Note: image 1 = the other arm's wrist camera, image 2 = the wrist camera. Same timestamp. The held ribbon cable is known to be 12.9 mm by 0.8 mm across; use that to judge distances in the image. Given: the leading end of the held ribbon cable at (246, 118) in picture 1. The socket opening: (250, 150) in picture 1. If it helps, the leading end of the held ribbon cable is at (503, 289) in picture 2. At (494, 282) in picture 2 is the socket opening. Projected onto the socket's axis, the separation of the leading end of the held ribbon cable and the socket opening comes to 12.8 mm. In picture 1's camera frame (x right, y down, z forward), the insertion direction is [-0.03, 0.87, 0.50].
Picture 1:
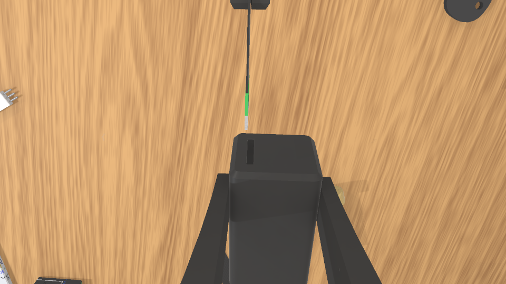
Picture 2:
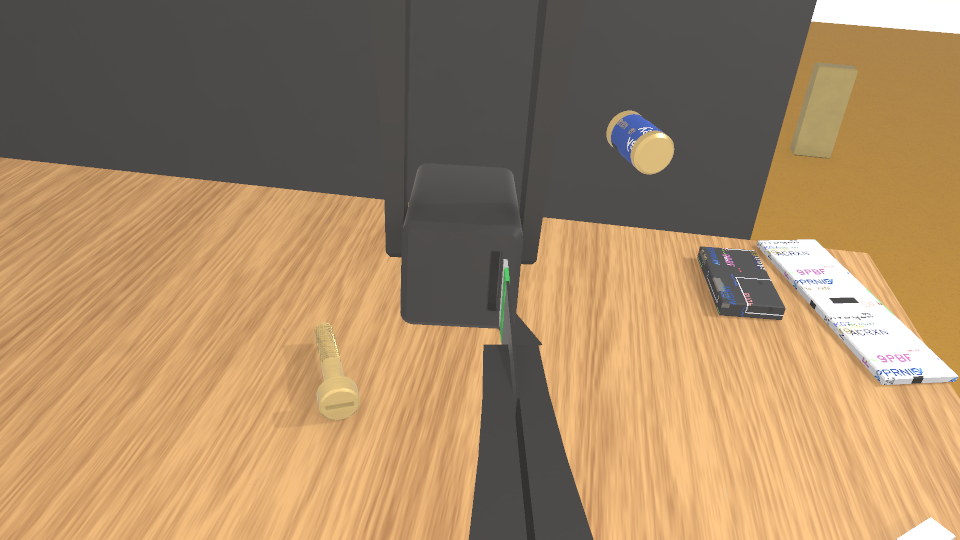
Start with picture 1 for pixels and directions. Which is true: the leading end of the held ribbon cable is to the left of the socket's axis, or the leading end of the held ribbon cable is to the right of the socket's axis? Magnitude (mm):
Left, 1.3 mm
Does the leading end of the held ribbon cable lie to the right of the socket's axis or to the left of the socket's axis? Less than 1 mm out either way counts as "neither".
Left
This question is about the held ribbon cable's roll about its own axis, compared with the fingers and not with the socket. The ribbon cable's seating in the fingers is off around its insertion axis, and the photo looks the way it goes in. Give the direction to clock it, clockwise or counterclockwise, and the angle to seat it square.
counterclockwise, 2°
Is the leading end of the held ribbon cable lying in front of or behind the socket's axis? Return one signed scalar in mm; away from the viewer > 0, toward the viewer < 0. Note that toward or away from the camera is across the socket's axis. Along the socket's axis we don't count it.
-4.6
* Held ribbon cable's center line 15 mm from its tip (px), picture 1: (247, 64)
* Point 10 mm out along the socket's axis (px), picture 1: (251, 120)
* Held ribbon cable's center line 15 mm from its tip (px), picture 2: (506, 325)
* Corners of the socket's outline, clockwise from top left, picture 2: (491, 251), (501, 252), (496, 311), (487, 311)
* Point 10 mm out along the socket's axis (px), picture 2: (495, 303)
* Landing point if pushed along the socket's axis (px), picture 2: (501, 263)
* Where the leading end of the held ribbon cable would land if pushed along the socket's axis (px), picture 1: (245, 158)
